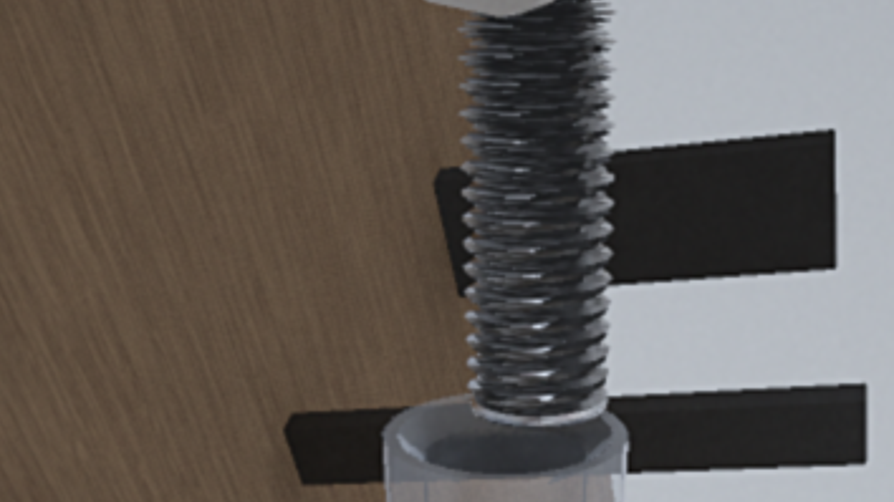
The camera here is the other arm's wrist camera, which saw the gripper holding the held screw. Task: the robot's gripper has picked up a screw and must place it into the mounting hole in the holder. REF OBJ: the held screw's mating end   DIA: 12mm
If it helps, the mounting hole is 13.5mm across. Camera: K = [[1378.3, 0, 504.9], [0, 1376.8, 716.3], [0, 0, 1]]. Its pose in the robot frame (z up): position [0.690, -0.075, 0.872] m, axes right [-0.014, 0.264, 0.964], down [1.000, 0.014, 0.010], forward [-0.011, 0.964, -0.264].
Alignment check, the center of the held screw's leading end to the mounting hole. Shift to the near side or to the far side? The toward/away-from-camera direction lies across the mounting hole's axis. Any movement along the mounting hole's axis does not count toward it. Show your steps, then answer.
Leading end at (538, 407), mounting hole at (505, 432)
Gap along the axis ≈ 0.4 mm
Pushed straight in, it lands at (538, 411)
Its miss has a component of 21.4 px to the far side
Scale that way ≈ 4.28 px/mm
Offset = 21.4 / 4.28 = 5.0 mm
=> Near side
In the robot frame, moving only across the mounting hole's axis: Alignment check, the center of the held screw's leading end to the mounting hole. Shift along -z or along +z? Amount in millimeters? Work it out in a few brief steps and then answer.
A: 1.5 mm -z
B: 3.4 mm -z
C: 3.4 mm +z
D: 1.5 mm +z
Move right ≈ -2.7 mm, along [-0.01, 0.25, 0.97]
Move to the far side ≈ -5.0 mm, along [-0.55, 0.81, -0.22]
z: -2.7 × 0.97 + -5.0 × -0.22 = -1.5 mm
=> A
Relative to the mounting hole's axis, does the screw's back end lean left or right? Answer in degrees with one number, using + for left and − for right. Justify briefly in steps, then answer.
Leading end at (538, 407)
20 mm back along its center line: (537, 154)
If it were straight, that would be at (541, 156)
The difference has a component of 4.2 px left
At about 13.0 px/mm, that's 4.2 / 13.0 = 0.3 mm
Its back end leans asin(0.3 / 20) = 1° that way, so its leading end points right
=> 1
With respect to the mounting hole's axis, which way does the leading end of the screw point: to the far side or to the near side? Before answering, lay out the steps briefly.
If it were straight, the screw would be seen about 70° from end-on
It's seen about 72° from end-on
Its back end leans 72 - 70 = 2° to the far side, so its leading end points to the near side
=> Near side
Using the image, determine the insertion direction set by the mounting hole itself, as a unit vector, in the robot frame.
[0.84, 0.53, -0.13]
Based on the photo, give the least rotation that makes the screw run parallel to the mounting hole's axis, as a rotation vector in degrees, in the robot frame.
[-1, 1, 2]
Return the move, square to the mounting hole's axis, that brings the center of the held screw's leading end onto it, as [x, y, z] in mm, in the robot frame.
[2.8, -4.7, -1.6]
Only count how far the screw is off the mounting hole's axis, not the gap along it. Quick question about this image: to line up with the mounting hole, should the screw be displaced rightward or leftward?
It should be displaced leftward.
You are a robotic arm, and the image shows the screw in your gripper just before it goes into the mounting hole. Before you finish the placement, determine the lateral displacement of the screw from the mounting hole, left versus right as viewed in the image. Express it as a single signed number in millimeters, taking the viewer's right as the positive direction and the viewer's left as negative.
+2.7 mm
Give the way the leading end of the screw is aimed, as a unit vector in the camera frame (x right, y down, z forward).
[0.02, 0.86, 0.51]
